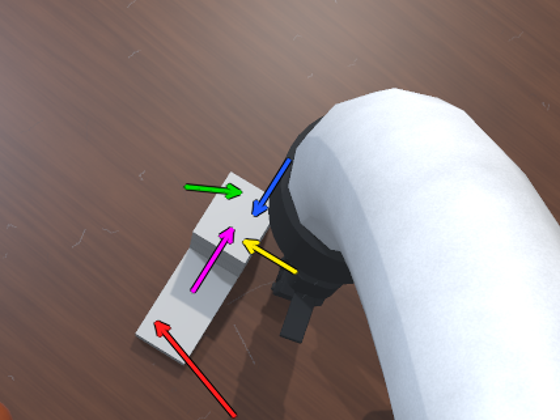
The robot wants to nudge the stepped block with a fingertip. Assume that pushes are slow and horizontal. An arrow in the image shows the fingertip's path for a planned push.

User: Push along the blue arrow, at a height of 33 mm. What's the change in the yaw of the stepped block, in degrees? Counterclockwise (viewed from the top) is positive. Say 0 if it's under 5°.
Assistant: 0
